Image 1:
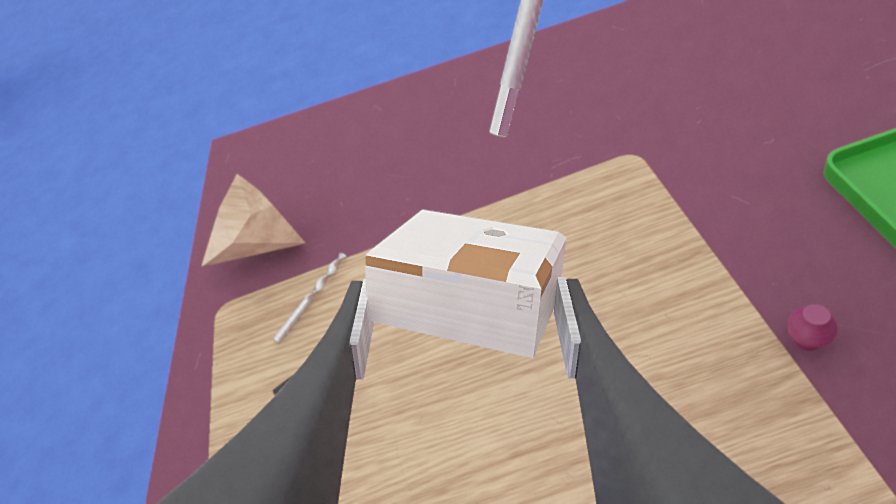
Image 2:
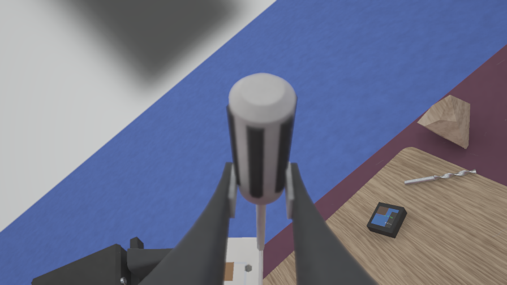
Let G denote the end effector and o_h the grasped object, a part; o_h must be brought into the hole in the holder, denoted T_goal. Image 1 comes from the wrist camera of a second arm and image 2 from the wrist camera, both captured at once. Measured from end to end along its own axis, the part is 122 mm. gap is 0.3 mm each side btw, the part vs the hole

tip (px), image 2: (260, 247)
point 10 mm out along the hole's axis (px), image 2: (246, 260)

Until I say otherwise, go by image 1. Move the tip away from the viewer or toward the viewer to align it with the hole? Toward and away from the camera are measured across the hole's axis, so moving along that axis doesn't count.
toward

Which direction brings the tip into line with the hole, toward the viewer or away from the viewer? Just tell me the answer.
toward
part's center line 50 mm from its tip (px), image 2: (261, 209)
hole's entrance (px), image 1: (495, 231)
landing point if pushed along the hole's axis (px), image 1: (492, 217)
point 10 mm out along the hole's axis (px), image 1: (499, 185)

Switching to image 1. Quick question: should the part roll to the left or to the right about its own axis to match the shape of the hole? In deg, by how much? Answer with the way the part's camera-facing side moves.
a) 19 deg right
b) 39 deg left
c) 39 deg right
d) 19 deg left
a
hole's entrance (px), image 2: (248, 268)
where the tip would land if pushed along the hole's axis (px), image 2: (262, 262)
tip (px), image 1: (498, 134)
